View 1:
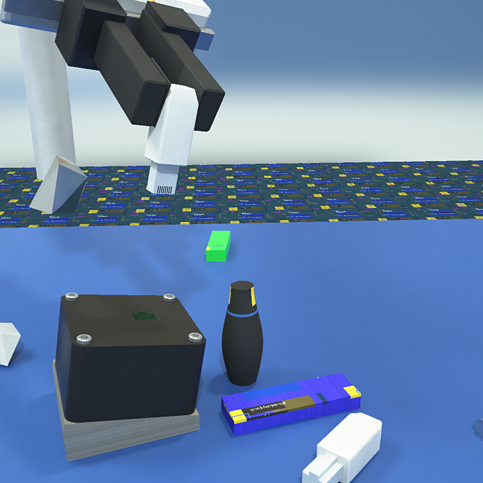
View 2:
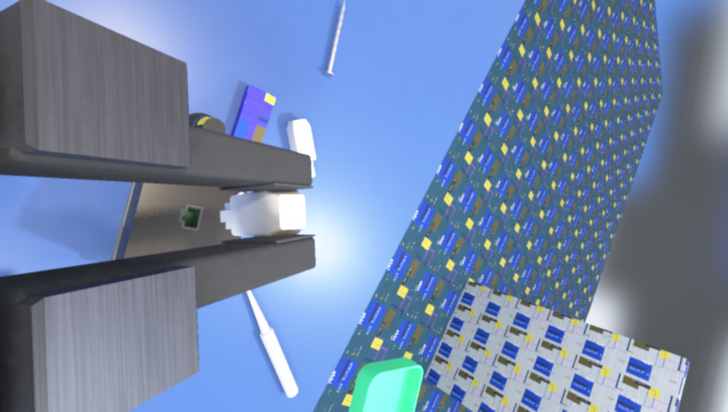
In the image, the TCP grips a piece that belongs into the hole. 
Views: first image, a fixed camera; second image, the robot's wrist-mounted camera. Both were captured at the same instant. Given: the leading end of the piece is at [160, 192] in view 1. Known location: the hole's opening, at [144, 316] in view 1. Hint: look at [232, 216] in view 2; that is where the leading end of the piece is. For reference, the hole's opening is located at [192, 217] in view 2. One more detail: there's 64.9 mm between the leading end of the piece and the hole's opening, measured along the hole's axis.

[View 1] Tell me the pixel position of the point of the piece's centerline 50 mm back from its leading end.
[178, 86]
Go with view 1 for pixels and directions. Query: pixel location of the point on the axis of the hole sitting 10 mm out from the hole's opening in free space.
[146, 298]
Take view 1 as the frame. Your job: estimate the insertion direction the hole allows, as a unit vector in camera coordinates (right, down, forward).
[-0.16, 0.95, 0.27]
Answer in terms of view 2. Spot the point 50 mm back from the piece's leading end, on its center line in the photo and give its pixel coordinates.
[292, 211]
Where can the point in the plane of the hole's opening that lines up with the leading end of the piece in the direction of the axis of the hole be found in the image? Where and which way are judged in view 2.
[192, 217]
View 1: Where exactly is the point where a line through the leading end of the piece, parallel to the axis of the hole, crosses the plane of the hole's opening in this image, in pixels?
[144, 316]
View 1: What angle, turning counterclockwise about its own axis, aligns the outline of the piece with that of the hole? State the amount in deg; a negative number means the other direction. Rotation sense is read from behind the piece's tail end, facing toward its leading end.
-14
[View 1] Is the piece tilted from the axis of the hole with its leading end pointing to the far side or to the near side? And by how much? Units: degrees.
Far side, 2°
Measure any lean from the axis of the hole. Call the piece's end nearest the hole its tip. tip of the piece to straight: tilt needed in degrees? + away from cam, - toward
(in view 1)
-2°
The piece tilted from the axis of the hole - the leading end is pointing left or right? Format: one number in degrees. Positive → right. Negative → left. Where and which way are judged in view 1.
-2
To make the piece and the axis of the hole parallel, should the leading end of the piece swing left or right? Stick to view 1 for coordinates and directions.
Right
